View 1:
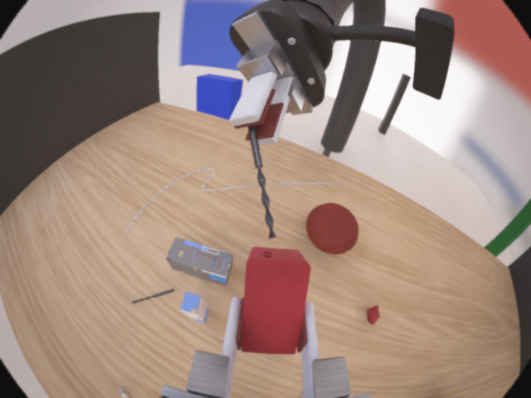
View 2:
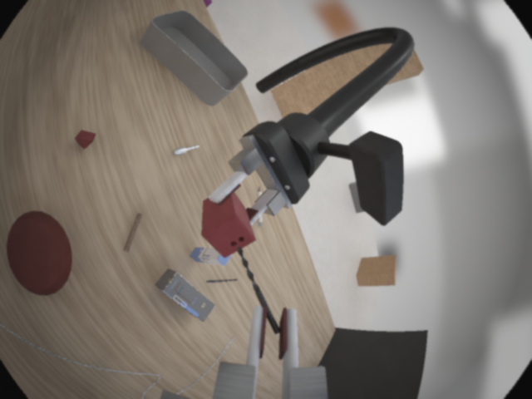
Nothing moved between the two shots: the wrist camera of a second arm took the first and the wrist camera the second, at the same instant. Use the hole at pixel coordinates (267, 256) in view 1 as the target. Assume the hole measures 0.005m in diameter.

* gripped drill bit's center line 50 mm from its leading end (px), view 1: (254, 142)
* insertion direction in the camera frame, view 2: [-0.26, -0.45, 0.86]
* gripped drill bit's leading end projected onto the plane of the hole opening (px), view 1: (271, 255)
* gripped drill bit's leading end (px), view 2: (238, 247)
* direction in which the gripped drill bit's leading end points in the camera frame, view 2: [-0.40, -0.60, 0.69]
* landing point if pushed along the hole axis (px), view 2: (237, 239)
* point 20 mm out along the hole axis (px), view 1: (271, 216)
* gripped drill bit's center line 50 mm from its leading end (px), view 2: (266, 309)

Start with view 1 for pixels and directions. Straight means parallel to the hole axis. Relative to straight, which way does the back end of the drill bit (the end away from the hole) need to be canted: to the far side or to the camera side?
Far side

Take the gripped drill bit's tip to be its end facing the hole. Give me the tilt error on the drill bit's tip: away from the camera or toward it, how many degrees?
Away from the camera, 3°

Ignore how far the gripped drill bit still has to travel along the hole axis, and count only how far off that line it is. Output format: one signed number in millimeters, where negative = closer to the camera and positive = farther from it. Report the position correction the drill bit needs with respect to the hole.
-3.1
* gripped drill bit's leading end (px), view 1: (272, 237)
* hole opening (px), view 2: (241, 239)
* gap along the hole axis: 9.2 mm

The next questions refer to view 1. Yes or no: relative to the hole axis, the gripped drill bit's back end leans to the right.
no
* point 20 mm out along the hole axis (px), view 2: (246, 257)
